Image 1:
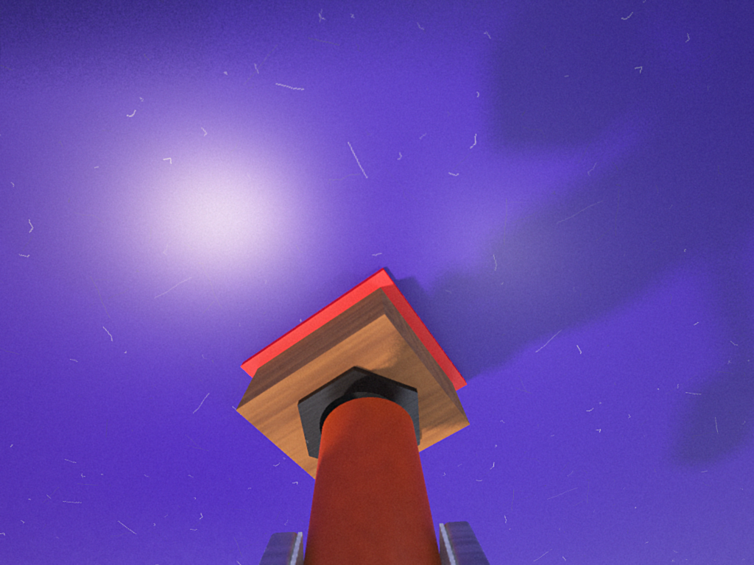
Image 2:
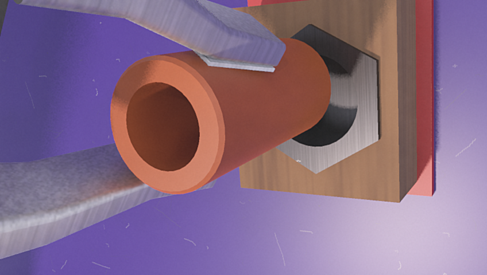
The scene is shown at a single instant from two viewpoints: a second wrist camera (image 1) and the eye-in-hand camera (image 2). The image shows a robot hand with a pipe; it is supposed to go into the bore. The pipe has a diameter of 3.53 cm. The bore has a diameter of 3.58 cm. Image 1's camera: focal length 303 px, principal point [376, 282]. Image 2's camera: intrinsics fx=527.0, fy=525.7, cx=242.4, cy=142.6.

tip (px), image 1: [368, 433]
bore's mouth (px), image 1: [361, 425]
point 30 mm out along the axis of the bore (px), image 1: [361, 496]
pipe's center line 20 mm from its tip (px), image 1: [369, 485]
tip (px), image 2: [285, 86]
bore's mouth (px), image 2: [312, 101]
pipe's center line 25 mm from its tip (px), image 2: [253, 97]
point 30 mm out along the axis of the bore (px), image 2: [277, 114]
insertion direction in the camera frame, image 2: [0.50, -0.22, 0.84]
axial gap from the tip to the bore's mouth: 12 mm
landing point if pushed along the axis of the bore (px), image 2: [298, 82]
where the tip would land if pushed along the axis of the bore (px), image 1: [367, 410]
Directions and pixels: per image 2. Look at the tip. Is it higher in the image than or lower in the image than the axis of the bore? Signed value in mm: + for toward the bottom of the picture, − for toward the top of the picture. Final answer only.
-8
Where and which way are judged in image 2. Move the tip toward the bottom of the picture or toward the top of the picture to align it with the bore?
down
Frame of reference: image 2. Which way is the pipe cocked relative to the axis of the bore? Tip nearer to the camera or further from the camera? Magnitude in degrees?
1° further
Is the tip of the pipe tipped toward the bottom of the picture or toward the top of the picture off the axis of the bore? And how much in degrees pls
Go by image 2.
1° up
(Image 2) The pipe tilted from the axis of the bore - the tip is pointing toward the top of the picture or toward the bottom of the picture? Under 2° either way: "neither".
neither
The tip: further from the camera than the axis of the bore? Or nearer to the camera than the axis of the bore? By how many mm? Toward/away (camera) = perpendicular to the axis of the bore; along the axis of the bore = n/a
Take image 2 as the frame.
3 mm further
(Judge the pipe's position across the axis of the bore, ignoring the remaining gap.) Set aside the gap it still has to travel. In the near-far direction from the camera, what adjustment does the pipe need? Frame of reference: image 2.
Move it nearer the camera.
